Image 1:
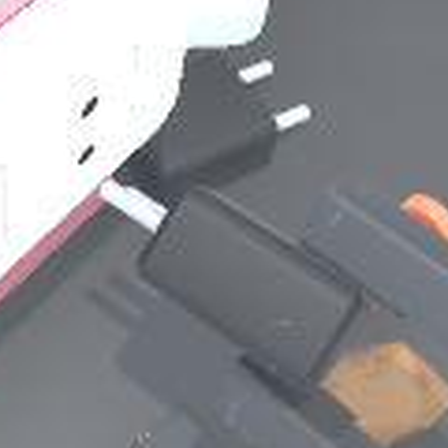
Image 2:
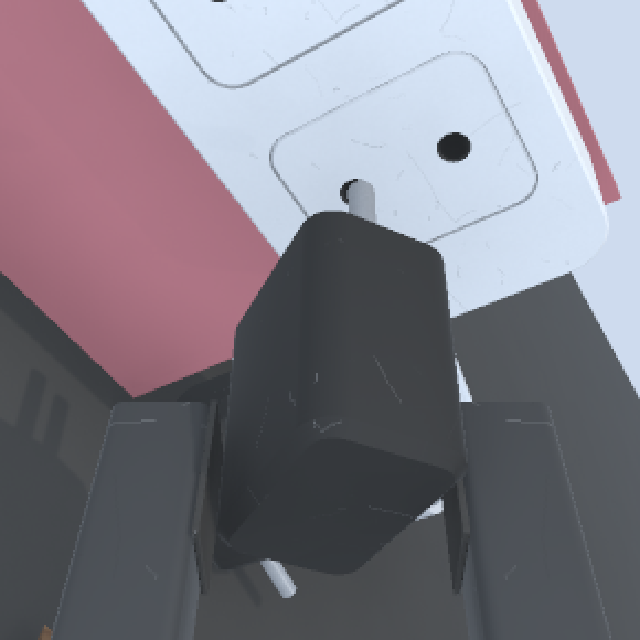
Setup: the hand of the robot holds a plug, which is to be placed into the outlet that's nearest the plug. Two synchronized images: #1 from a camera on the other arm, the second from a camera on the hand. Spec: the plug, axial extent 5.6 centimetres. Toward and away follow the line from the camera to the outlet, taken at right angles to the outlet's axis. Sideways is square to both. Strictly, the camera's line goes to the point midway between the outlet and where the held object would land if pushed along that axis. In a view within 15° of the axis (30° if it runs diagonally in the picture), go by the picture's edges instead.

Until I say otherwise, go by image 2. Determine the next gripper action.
Tilt the plug's tail end 3 deg left and 5 deg toward the camera, pivoting on its tip. Turn it 32 deg clockwise, as seen from its tail end. Shift the plug 11.7 mm right and 6.0 mm toward the camera. Then push it straight in.

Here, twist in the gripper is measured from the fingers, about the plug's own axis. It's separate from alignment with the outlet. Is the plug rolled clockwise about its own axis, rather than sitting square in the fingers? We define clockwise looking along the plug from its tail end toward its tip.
yes
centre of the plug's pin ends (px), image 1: (114, 189)
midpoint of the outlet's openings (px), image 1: (88, 131)
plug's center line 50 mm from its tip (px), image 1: (317, 325)
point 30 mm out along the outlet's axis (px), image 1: (197, 216)
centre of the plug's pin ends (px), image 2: (334, 228)
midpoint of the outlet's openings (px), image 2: (404, 171)
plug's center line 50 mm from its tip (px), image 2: (335, 475)
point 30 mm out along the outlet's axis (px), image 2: (406, 281)
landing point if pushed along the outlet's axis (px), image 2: (337, 198)
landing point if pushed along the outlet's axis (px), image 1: (83, 165)
